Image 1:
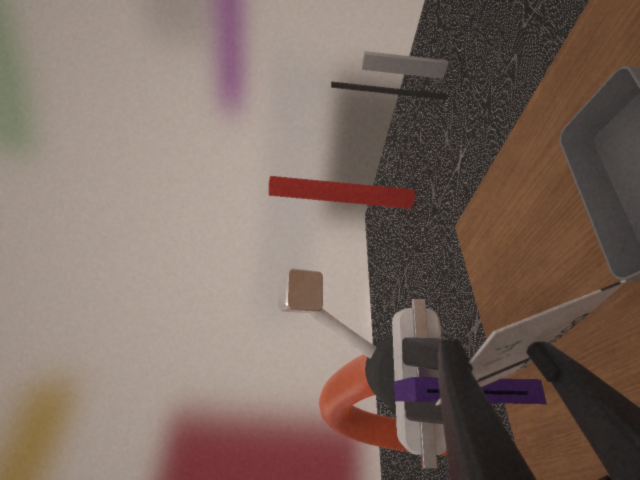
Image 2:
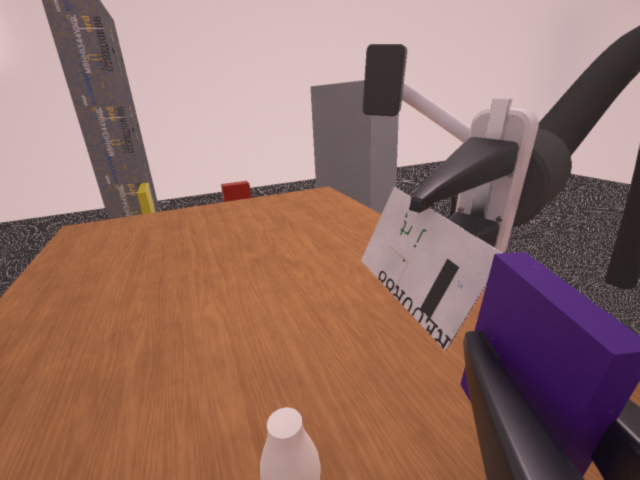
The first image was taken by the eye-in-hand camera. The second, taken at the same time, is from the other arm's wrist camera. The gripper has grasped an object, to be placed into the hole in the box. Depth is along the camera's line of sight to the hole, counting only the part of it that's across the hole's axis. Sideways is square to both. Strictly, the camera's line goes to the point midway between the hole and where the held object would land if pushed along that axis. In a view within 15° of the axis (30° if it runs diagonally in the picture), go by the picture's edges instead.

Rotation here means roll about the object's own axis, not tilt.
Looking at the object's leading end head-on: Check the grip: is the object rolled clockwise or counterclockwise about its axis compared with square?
Clockwise
